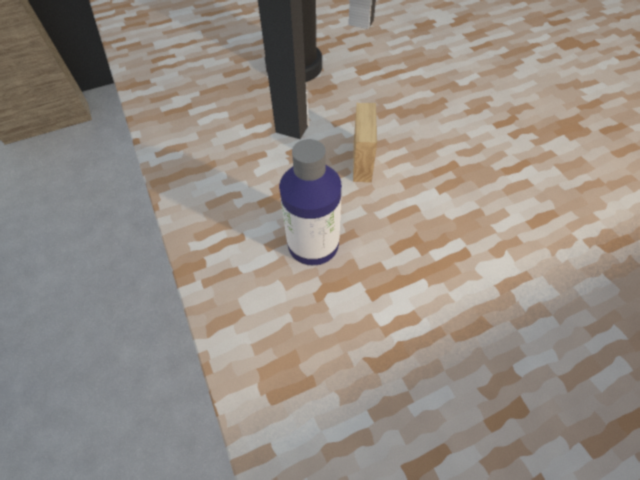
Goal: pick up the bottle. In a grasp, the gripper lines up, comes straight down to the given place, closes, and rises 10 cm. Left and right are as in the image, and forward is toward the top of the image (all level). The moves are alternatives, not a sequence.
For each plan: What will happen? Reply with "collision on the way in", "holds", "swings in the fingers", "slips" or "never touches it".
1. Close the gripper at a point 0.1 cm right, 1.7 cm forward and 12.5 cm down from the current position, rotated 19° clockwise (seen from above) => slips
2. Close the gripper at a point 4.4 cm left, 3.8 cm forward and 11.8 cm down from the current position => never touches it
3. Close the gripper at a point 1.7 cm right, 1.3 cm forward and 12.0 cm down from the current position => never touches it
